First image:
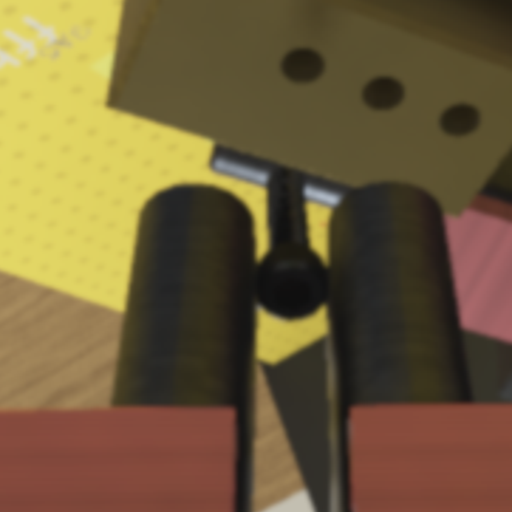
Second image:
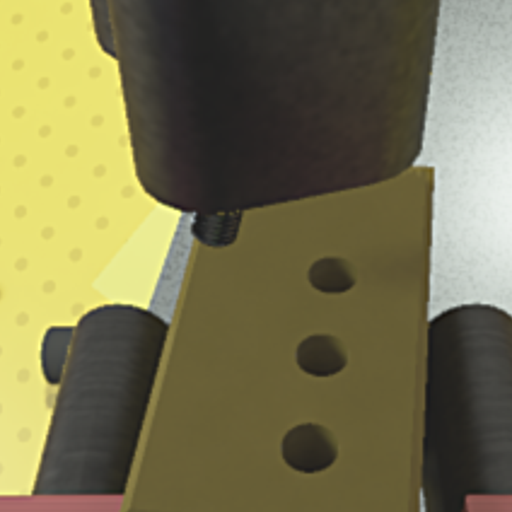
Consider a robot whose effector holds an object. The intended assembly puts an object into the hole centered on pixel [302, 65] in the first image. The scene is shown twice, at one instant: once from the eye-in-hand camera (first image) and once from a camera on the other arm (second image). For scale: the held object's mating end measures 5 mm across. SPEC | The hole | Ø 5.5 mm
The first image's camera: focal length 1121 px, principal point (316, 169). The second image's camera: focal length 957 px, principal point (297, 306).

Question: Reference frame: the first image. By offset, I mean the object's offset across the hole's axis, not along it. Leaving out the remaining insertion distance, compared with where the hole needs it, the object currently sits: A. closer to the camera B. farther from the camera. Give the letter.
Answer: B
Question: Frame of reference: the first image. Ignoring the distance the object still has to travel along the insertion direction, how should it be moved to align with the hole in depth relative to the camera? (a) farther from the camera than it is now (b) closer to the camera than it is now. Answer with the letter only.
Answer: b
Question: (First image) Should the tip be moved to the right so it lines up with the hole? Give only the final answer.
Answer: Yes
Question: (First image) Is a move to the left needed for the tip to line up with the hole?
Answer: No
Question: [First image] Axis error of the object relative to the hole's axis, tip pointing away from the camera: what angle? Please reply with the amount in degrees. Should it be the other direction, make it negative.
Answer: 14
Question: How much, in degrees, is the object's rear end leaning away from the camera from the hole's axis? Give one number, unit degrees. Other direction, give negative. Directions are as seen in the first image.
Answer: -14
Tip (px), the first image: (284, 183)
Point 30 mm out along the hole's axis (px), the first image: (310, 240)
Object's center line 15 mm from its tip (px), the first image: (289, 246)
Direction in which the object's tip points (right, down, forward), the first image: [-0.06, -0.47, 0.88]
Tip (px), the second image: (214, 231)
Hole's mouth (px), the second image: (332, 274)
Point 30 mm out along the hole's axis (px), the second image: (336, 38)
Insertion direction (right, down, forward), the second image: [0.02, 0.65, 0.76]
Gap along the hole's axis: 8.1 mm
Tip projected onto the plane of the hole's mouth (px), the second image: (220, 284)
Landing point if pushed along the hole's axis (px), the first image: (283, 141)
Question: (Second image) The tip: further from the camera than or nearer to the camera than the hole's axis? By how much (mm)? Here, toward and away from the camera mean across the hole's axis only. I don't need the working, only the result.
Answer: 0.6 mm nearer
